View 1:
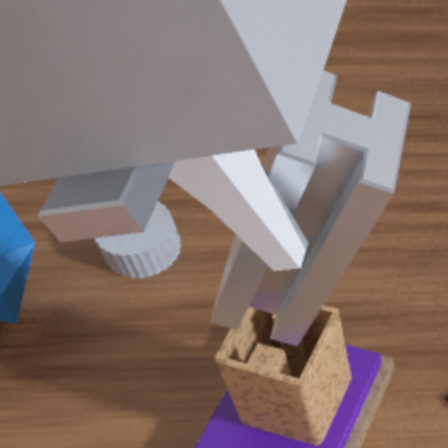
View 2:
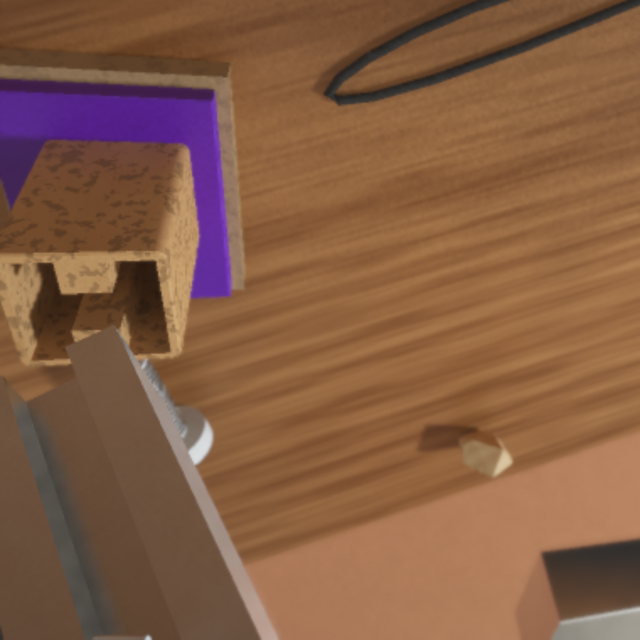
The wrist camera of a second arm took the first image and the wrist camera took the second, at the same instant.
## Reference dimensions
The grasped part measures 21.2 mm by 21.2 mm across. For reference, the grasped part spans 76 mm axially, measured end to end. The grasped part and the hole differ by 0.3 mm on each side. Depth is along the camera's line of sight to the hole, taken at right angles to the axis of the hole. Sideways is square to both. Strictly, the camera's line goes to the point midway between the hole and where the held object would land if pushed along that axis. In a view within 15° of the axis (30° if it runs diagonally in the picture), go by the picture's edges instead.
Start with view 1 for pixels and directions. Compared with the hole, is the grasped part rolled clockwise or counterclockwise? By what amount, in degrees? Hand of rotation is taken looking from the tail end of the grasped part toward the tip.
Counterclockwise, 13°
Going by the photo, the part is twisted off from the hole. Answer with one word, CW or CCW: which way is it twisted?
CCW
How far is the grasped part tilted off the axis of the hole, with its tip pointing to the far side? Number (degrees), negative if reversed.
+16
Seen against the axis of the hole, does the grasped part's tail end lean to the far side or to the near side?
Near side
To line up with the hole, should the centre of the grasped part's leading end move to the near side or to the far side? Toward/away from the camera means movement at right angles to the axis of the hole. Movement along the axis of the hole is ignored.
Far side
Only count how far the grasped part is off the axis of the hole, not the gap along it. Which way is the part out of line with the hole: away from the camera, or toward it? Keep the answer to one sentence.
It is out of line toward the camera.
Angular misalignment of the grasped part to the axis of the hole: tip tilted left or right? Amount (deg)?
Left, 18°
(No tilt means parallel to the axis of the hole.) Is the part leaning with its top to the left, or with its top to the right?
Top to the right
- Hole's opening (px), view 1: [277, 333]
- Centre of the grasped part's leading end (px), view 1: [263, 297]
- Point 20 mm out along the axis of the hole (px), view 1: [264, 289]
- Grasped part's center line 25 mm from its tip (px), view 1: [285, 251]
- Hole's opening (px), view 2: [91, 311]
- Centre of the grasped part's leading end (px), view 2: [66, 399]
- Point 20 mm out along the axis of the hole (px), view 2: [64, 404]
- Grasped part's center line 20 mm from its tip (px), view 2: [105, 501]
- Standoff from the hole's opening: 18.2 mm
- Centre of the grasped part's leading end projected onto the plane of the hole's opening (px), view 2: [91, 316]
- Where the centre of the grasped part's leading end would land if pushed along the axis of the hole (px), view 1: [275, 336]
